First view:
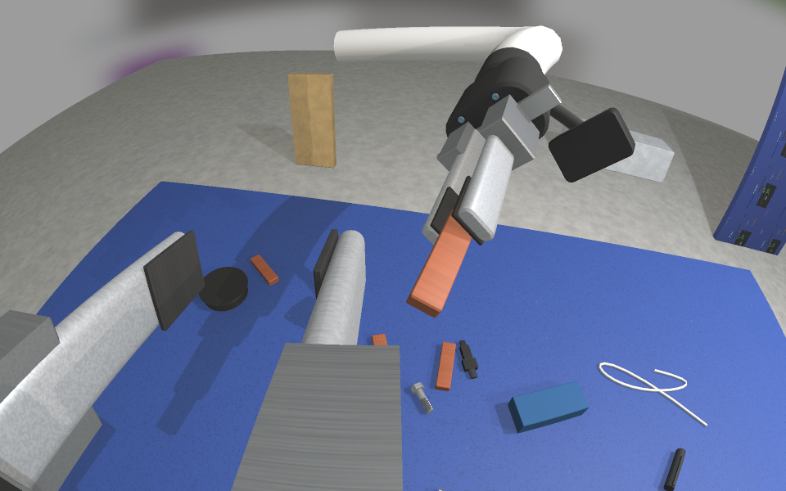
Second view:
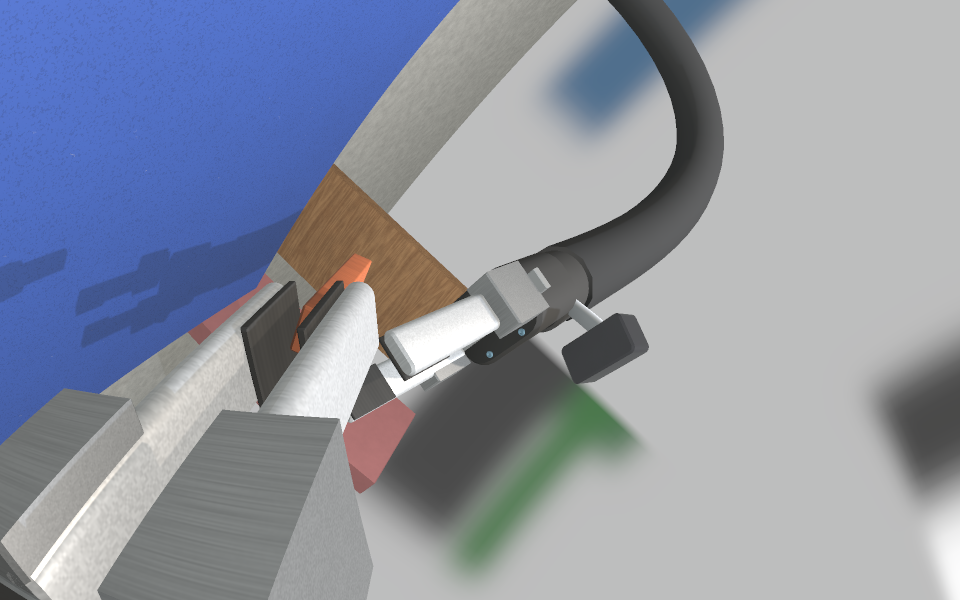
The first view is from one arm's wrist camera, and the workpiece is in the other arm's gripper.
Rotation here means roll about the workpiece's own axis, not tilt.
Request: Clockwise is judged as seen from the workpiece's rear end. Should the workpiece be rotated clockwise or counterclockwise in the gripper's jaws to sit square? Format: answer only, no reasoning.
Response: counterclockwise
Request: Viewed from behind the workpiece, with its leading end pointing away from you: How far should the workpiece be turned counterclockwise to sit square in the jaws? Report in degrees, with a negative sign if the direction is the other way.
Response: 25
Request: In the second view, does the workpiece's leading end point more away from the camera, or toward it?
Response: away
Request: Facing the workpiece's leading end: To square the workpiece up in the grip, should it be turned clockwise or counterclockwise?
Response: clockwise
